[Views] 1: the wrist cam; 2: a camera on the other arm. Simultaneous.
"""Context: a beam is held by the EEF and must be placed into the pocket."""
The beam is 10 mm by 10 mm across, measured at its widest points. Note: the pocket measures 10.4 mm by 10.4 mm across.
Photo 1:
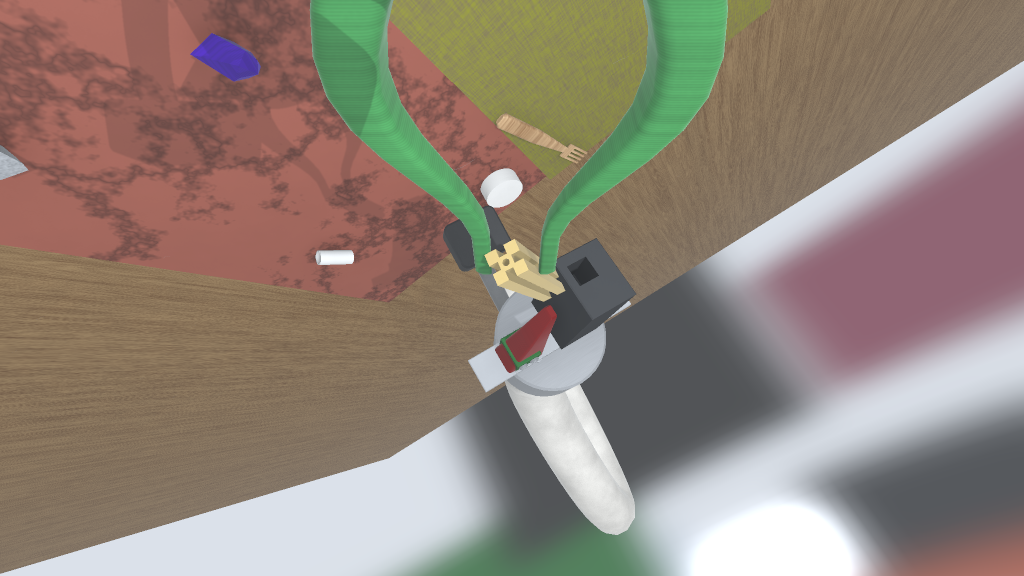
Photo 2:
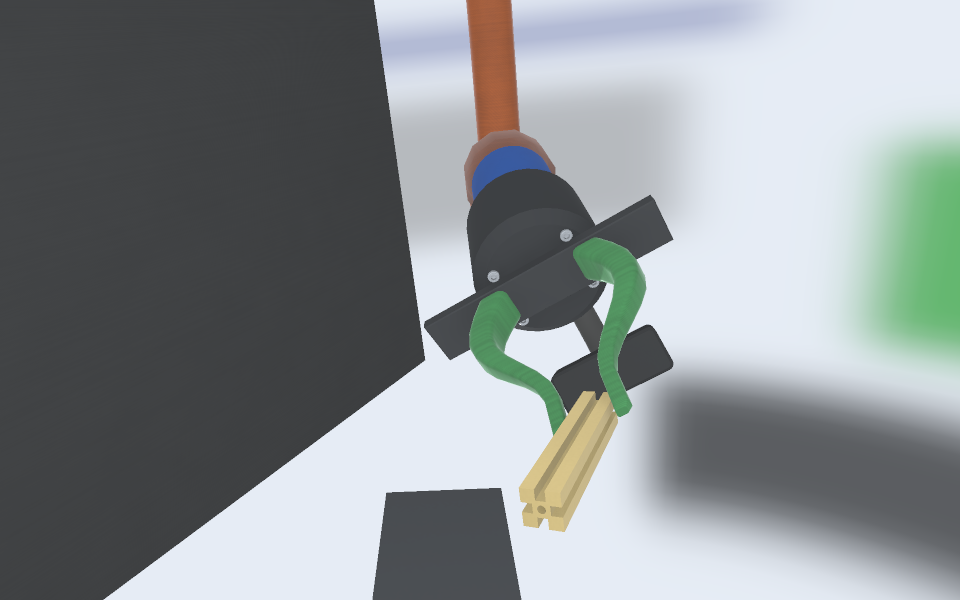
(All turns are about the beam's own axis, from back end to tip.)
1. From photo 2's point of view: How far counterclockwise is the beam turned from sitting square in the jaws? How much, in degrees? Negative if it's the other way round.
-24.5
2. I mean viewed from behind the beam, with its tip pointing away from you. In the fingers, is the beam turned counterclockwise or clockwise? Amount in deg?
24.5° counterclockwise
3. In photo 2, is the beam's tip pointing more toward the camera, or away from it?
Toward
